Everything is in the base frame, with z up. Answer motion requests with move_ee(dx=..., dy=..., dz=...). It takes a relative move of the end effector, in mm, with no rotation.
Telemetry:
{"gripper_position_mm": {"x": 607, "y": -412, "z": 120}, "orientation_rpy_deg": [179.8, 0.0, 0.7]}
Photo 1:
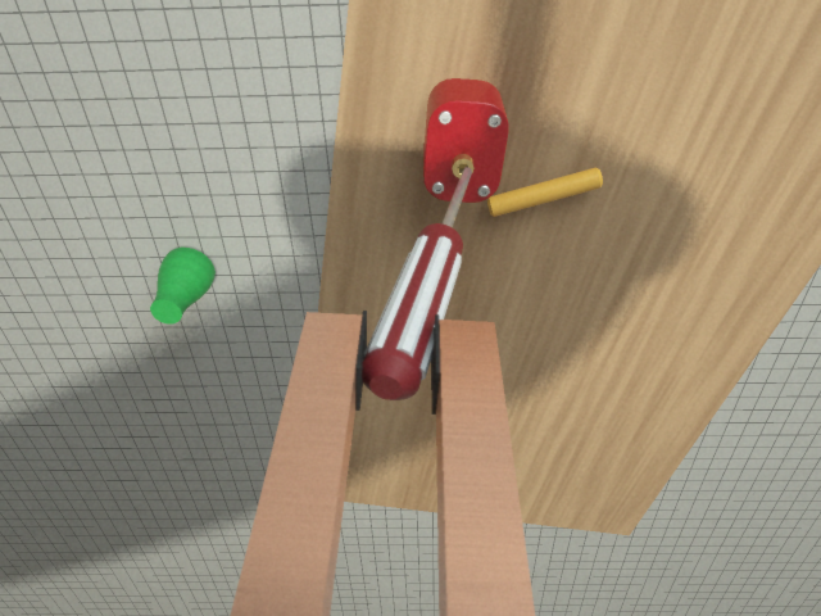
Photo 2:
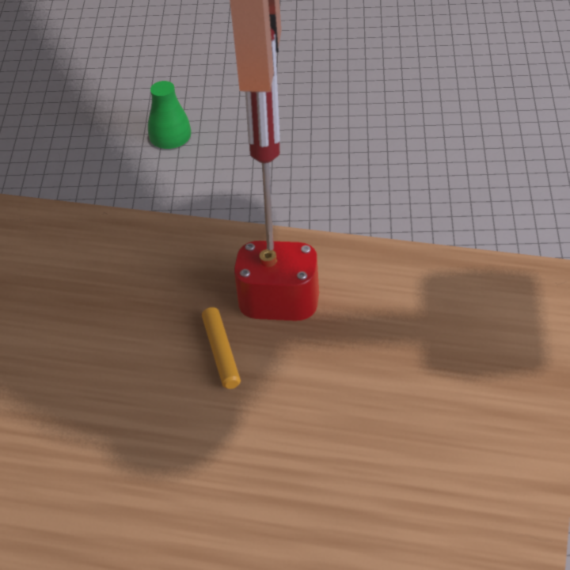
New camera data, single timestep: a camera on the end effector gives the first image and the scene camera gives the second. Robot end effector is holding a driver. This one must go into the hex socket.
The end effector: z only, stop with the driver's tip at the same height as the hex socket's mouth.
move_ee(dx=0, dy=0, dz=-5)
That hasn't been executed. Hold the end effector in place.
move_ee(dx=0, dy=0, dz=0)
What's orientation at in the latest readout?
[179.8, 0.0, 0.7]
